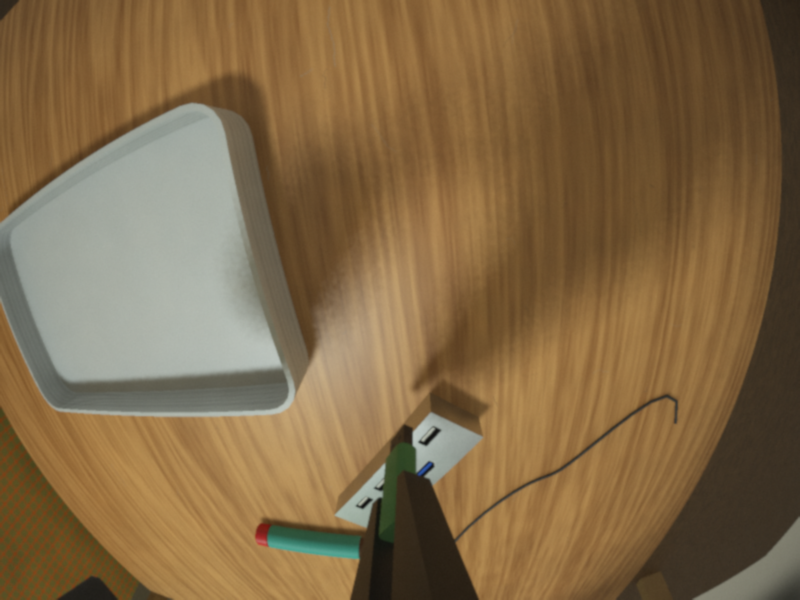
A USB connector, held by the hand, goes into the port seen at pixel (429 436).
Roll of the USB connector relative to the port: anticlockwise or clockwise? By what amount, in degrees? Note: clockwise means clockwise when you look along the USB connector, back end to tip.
anticlockwise, 3°

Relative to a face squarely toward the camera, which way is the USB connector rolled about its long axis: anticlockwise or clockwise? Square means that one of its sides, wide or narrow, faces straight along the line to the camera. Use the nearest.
clockwise

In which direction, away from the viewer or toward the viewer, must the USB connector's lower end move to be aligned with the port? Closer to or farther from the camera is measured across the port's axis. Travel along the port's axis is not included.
away

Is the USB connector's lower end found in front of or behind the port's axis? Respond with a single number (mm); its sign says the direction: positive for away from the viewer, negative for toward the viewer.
-9
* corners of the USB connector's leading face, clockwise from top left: (404, 423), (413, 427), (399, 445), (390, 441)
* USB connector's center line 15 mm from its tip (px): (400, 459)
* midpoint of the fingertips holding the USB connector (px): (399, 490)
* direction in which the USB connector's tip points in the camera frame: [0.03, -0.36, 0.93]

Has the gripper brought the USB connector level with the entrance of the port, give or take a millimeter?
no
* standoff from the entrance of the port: 9 mm
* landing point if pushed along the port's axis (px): (402, 421)
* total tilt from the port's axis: 0°
